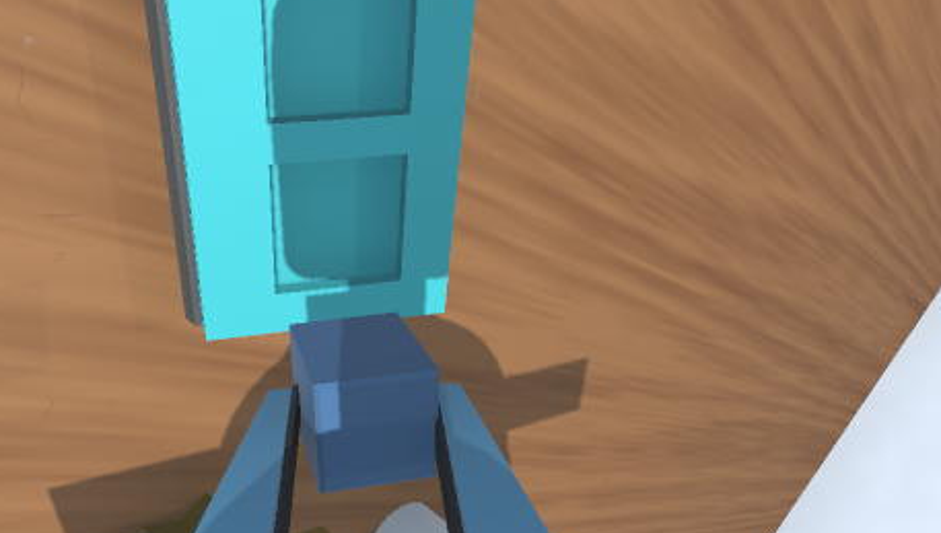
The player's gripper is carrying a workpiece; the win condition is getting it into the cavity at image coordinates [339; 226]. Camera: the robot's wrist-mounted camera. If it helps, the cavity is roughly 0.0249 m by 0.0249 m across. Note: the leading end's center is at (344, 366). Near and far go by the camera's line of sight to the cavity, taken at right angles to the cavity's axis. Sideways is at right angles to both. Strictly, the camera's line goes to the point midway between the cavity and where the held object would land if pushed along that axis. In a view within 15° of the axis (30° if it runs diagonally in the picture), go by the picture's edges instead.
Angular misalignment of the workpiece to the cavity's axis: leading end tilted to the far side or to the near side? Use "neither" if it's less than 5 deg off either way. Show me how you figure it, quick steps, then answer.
Leading end at (344, 366)
20 mm back along its center line: (373, 424)
If it were straight, that would be at (378, 443)
The difference has a component of 17.2 px to the near side
At about 5.34 px/mm, that's 17.2 / 5.34 = 3.2 mm
Its back end leans asin(3.2 / 20) = 9° that way, so its leading end points to the far side
So: far side
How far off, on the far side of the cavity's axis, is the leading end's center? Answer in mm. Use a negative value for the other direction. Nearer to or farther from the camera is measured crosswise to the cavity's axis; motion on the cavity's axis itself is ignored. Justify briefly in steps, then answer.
Leading end at (344, 366), cavity at (339, 226)
Gap along the axis ≈ 31.1 mm
Pushed straight in, it lands at (305, 277)
Its miss has a component of 29.5 px to the far side
Scale that way ≈ 4.81 px/mm
Offset = 29.5 / 4.81 = 6.1 mm
So: +6.1
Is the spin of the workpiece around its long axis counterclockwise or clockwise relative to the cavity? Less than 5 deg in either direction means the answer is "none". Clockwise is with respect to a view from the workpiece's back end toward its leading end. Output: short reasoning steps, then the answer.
Across its leading end, its midline runs from (296, 372) to (391, 360)
Matched to the cavity, that would run from (296, 371) to (391, 361)
So it's rolled about 1° counterclockwise
So: none
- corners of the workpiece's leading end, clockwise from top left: (292, 326), (391, 315), (392, 403), (299, 415)
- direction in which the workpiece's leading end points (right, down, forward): [-0.20, -0.48, 0.86]
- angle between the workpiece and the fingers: 12 deg
